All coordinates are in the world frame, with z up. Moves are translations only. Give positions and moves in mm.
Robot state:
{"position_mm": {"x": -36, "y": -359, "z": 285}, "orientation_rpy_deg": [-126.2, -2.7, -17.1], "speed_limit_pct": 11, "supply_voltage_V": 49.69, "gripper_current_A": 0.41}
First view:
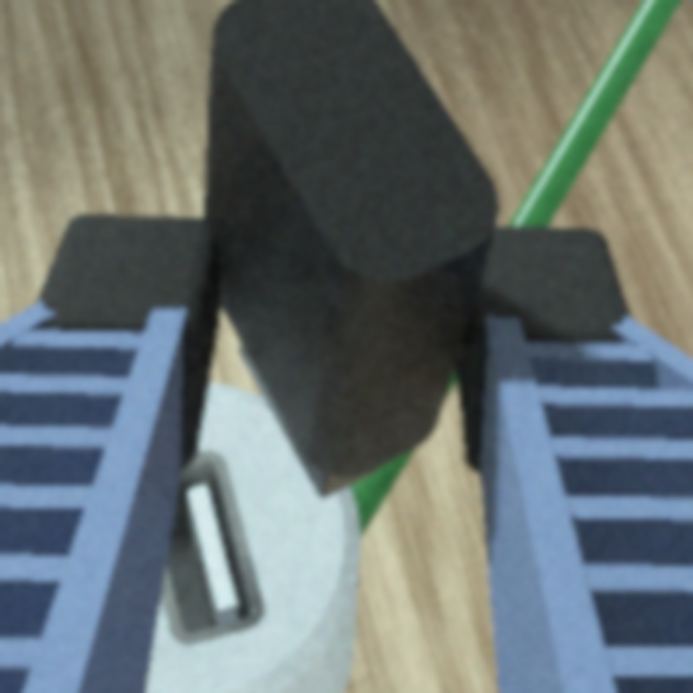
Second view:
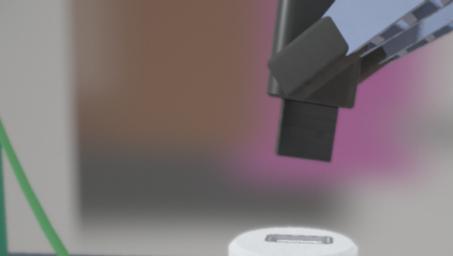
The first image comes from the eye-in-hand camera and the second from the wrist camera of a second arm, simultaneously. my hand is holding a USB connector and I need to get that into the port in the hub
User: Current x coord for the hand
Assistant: -36
